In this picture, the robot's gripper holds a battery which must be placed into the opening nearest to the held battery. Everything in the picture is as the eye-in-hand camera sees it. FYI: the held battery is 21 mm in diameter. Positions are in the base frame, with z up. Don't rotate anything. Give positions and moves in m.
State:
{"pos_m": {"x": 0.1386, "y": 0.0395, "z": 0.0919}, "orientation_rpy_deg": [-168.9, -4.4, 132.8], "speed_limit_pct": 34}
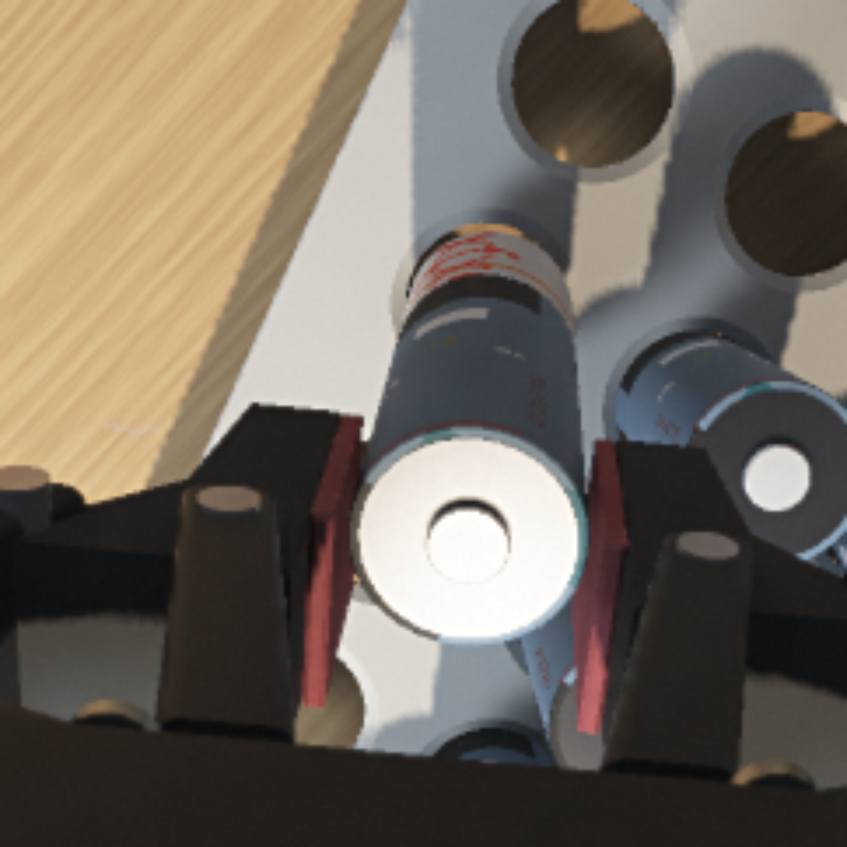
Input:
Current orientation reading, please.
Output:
[-168.9, -4.4, 132.8]

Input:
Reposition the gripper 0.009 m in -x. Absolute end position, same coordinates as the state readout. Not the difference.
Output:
{"x": 0.1296, "y": 0.0395, "z": 0.0919}
